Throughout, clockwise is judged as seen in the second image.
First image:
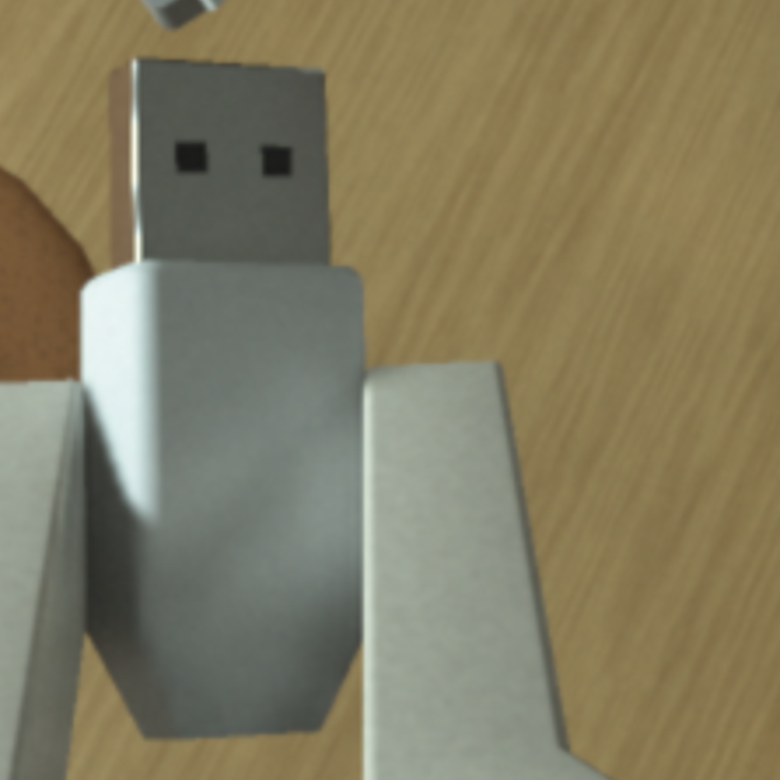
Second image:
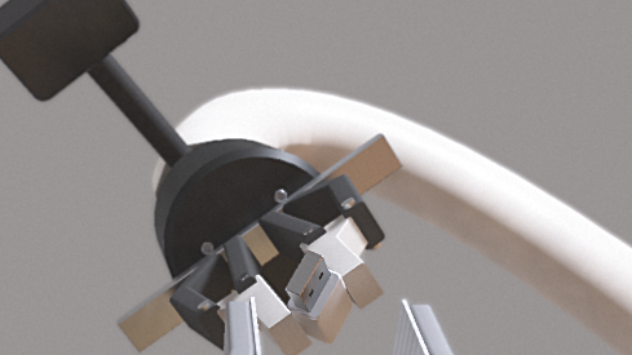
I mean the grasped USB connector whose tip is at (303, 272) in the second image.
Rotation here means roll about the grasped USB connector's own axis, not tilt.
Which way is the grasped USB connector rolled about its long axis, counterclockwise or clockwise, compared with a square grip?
Counterclockwise
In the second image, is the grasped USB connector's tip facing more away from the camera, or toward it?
Toward
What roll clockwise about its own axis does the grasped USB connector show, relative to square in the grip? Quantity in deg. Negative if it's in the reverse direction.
-27
